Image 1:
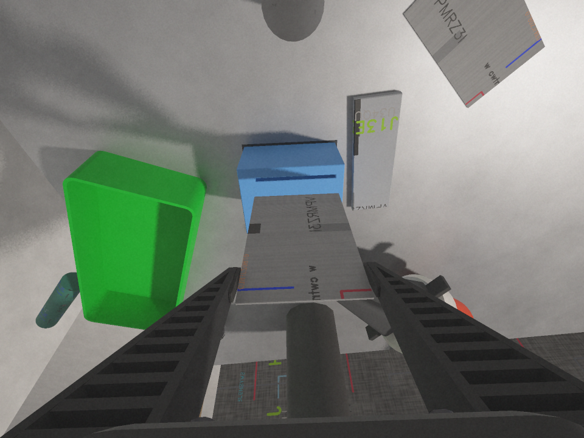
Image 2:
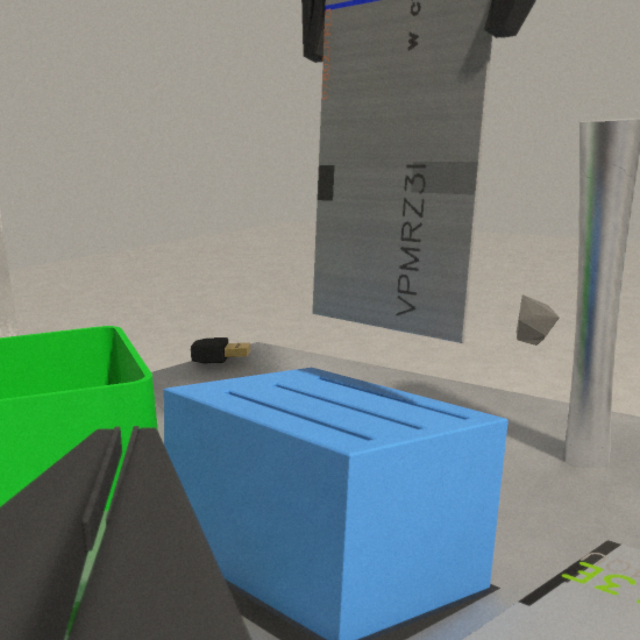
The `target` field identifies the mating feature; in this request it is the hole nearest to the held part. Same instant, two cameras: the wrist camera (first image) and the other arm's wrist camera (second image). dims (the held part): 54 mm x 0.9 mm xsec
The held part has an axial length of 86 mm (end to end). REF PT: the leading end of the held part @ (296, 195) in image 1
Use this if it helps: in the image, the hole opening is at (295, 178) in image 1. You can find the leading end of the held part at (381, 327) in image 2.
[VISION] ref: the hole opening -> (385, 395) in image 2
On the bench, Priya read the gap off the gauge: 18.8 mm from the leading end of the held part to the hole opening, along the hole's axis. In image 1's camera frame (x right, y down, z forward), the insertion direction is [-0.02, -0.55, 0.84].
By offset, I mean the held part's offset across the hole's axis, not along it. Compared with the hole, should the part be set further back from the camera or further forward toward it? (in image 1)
Further forward
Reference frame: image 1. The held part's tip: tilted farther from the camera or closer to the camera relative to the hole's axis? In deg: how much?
0°
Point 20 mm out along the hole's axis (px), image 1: (296, 191)
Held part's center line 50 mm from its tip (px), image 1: (300, 243)
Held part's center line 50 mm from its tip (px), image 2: (394, 124)
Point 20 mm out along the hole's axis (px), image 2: (390, 321)
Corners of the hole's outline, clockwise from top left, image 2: (313, 377), (320, 376), (470, 417), (464, 419)
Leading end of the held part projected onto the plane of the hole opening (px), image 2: (377, 397)
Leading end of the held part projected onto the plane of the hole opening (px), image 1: (295, 182)
